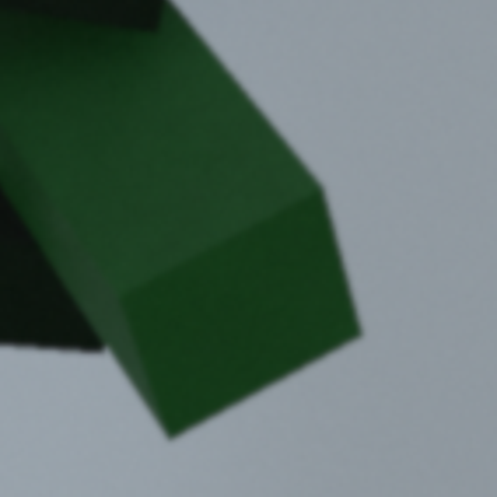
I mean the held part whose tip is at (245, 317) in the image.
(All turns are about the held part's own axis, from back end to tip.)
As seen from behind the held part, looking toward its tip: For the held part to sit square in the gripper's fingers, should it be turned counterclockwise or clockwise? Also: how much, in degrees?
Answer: 24° counterclockwise
